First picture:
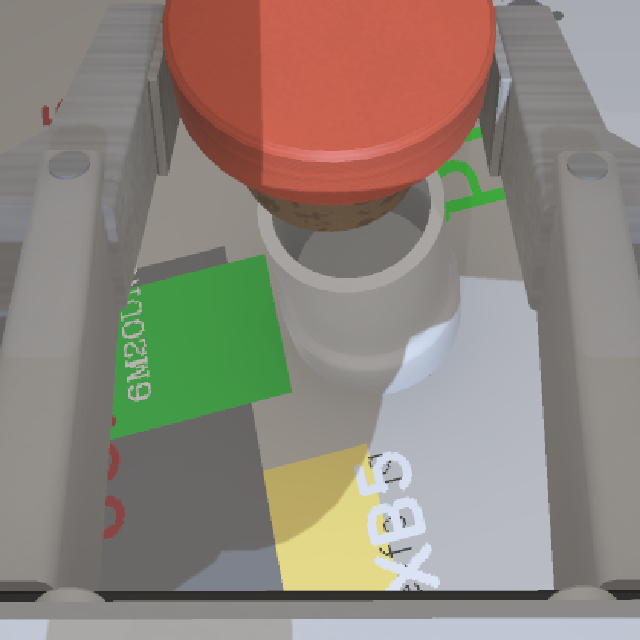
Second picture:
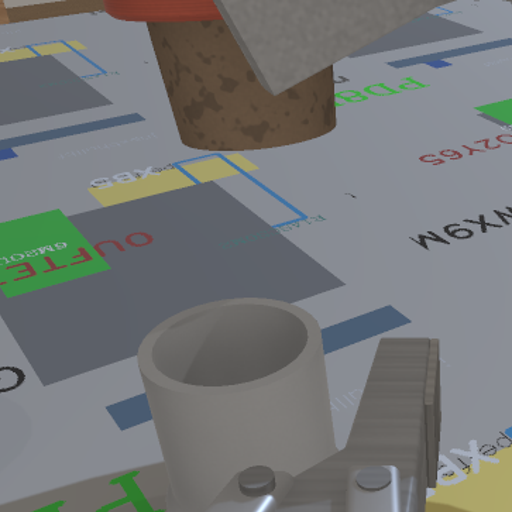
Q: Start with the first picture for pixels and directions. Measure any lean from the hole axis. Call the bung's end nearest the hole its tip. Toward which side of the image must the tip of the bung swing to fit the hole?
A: Right
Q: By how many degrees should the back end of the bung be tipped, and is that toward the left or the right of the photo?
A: 7°, toward the left.
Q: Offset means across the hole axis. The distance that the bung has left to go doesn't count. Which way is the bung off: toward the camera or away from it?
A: Toward the camera, 13.2 mm.
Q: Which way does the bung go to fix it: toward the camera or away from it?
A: Away from the camera, 13.2 mm.
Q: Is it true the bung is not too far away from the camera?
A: Yes
